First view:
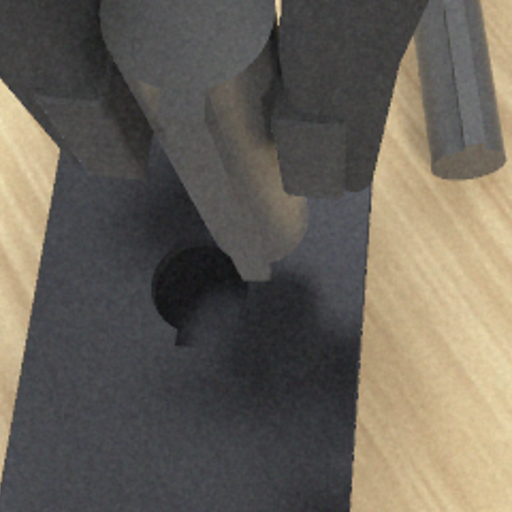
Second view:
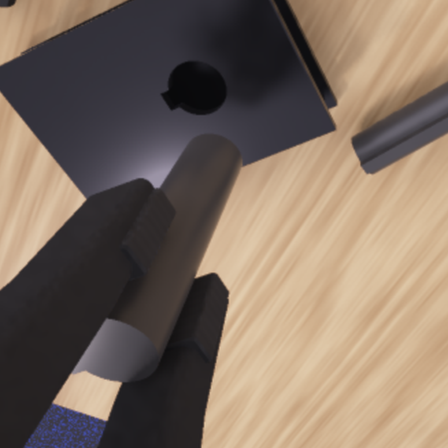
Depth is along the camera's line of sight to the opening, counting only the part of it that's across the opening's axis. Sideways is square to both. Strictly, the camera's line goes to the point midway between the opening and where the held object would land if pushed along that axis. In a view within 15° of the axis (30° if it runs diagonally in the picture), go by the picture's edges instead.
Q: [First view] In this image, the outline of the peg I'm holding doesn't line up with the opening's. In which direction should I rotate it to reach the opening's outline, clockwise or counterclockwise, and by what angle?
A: Clockwise, 3°.

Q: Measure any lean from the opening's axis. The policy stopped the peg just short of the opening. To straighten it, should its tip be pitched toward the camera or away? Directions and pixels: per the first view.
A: Its tip should be pitched toward the camera.

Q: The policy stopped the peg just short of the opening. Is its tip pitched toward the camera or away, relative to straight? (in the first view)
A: Its tip is pitched away from the camera.

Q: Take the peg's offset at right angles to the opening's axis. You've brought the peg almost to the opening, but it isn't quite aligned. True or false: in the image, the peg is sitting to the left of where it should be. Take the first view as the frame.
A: False

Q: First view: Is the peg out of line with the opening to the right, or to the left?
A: right
